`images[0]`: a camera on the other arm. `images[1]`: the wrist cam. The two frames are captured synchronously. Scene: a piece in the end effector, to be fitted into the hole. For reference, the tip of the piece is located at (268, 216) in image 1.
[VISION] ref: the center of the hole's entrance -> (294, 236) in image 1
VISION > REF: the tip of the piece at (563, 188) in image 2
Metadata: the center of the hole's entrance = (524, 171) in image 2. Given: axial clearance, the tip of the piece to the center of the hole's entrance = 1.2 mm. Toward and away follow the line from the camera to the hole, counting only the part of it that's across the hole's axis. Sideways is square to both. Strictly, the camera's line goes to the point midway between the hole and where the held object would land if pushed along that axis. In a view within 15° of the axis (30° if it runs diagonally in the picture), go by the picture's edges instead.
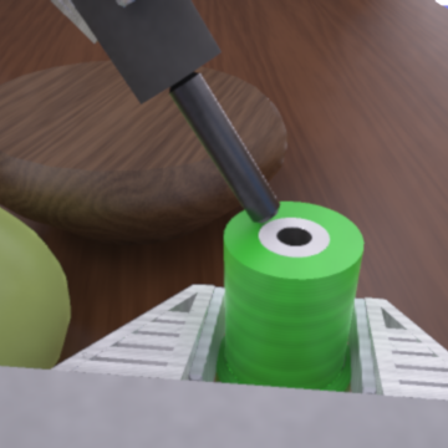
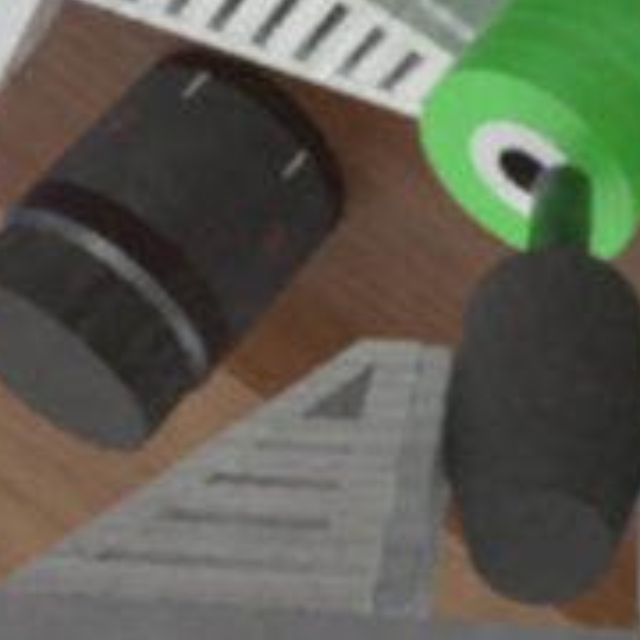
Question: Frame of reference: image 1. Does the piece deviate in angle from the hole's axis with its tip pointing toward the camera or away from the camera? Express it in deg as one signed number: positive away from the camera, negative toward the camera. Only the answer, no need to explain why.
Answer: -10

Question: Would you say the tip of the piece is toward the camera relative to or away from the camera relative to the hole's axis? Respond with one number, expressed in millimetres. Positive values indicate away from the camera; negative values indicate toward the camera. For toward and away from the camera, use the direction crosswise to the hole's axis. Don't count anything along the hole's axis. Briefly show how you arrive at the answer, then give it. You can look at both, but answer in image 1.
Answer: Image 1: tip at (268, 216), hole at (294, 236)
Image 2: tip at (563, 188), hole at (524, 171)
Let g be the gap along the axis, d the offset away from image 1's camera, and s the offset to the right in image 1
s ≈ -3.2 mm
In image 1 it looks 2.2 mm out along the axis: 0.84 g + 0.54 d + 0.02 s = 2.2
In image 2 it looks 2.6 mm across the axis (right is positive): 0.99 d - 0.13 s = 2.6
Solving: g = 1.3 mm, d = 2.2 mm
Final answer: 2.2

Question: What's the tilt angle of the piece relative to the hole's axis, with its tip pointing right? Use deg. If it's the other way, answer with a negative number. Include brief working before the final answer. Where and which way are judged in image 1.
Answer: Tip at (268, 216)
20 mm back along its center line: (169, 60)
If it were straight, that would be at (276, 39)
The difference has a component of 110.5 px left
At about 9.91 px/mm, that's 110.5 / 9.91 = 11.2 mm
Its back end leans asin(11.2 / 20) = 34° that way, so its tip points right
Final answer: 34

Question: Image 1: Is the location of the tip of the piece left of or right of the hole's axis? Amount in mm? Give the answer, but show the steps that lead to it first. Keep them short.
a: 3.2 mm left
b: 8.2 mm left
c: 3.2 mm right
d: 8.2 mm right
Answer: Tip at (268, 216), hole at (294, 236)
Gap along the axis ≈ 1.2 mm
Pushed straight in, it lands at (268, 225)
Its miss has a component of 26.7 px left
Scale that way ≈ 8.37 px/mm
Offset = 26.7 / 8.37 = 3.2 mm
Final answer: a

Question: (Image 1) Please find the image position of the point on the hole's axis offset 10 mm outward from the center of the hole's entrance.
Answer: (300, 158)

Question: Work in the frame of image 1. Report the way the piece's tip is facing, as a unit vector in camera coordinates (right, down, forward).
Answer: [0.50, 0.76, 0.42]

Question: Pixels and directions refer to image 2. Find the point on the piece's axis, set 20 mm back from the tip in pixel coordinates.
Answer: (553, 346)

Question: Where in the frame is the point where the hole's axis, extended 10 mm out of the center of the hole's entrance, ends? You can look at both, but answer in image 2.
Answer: (445, 273)

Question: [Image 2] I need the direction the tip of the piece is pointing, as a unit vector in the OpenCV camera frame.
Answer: [0.03, -0.55, 0.83]

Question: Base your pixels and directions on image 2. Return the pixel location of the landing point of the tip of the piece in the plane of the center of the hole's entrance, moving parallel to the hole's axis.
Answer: (572, 176)
